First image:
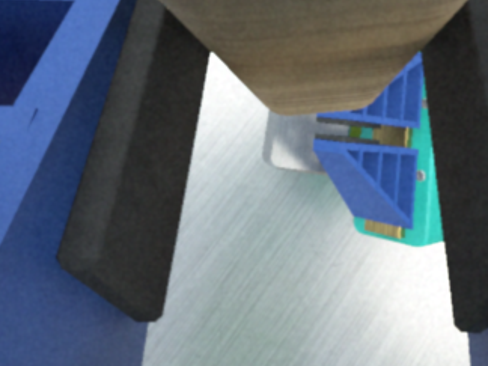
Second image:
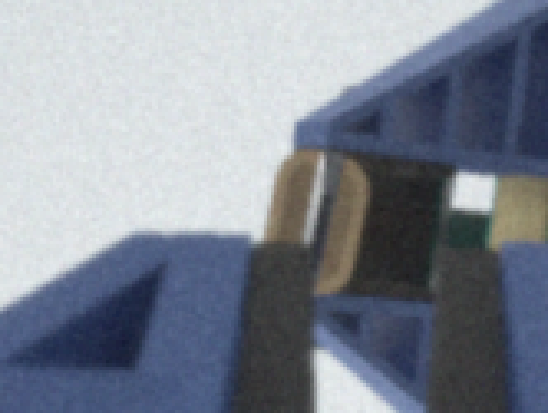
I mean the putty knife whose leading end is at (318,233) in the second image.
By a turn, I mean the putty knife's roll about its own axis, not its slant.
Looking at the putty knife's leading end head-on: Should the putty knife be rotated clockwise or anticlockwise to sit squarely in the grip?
anticlockwise
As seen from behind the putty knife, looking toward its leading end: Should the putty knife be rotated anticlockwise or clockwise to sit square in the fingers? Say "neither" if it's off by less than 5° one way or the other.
clockwise
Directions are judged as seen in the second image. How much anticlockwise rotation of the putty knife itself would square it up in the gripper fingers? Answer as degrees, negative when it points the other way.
7
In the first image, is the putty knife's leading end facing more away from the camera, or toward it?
away
